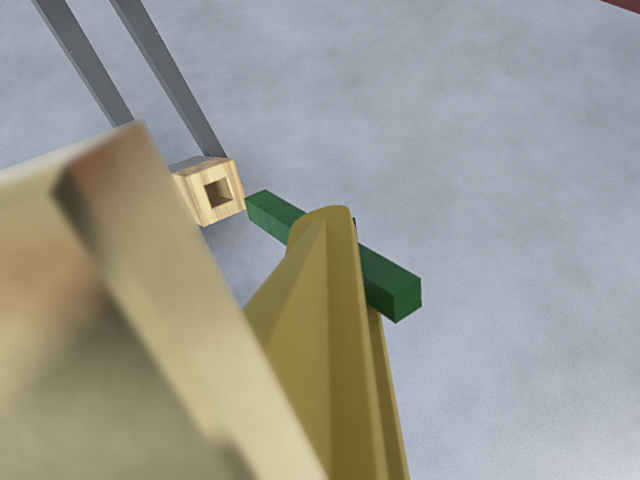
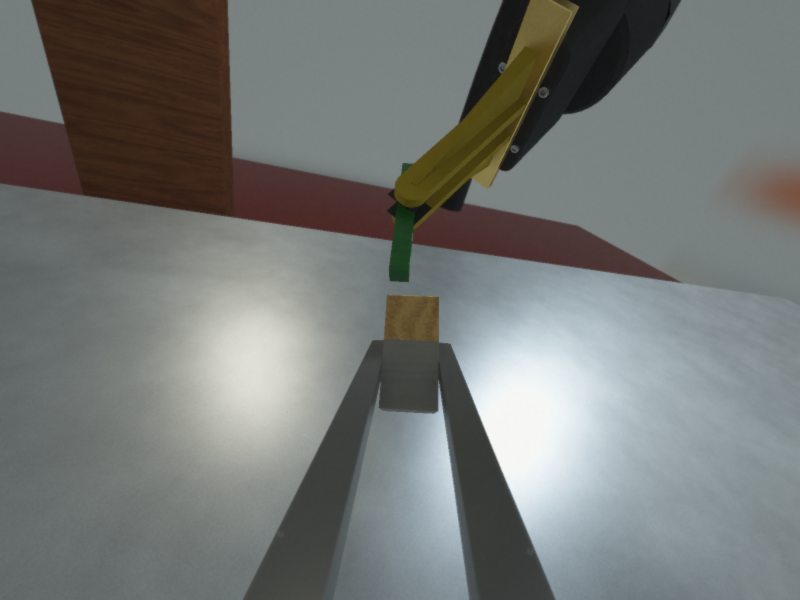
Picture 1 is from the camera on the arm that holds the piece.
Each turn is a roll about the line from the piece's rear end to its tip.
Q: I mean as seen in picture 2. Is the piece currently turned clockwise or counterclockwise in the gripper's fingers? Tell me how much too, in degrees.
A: Counterclockwise, 6°
